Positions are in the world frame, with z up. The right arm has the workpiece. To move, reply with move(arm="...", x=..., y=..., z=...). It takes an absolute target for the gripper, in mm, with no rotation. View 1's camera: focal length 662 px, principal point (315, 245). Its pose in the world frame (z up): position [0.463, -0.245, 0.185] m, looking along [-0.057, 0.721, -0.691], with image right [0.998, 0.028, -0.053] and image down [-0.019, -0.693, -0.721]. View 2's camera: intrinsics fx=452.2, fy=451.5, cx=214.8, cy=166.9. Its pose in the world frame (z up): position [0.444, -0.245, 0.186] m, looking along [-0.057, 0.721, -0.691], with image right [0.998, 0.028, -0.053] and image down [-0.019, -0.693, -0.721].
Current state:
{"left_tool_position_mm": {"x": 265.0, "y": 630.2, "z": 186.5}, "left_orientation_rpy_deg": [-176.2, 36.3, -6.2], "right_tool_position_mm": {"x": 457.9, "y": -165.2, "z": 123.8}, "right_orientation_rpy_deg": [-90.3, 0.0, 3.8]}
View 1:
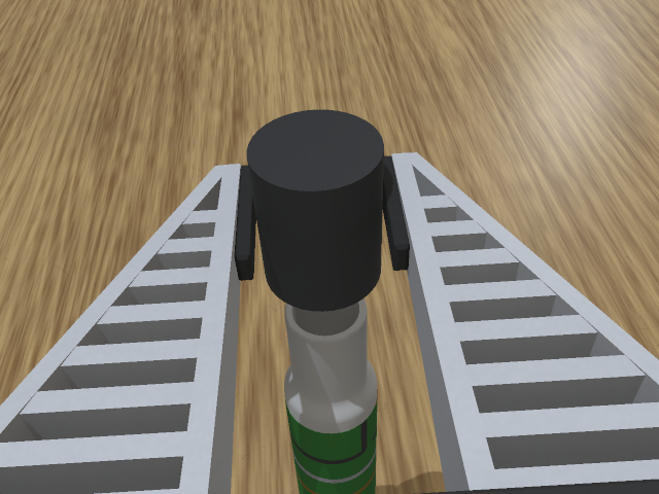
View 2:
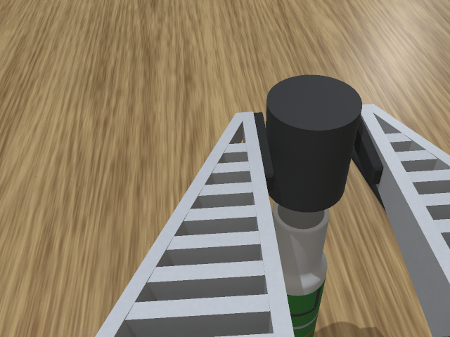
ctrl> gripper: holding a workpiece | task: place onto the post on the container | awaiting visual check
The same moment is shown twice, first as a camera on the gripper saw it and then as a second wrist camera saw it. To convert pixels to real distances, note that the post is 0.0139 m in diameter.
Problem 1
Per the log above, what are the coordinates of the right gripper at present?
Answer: {"x": 457.9, "y": -165.2, "z": 123.8}
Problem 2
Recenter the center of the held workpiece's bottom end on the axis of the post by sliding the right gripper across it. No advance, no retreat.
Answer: move(arm="right", x=457.9, y=-165.6, z=123.8)
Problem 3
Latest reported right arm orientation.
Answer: [-90.3, 0.0, 3.8]
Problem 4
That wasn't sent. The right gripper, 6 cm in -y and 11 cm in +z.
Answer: move(arm="right", x=457.9, y=-225.2, z=233.8)
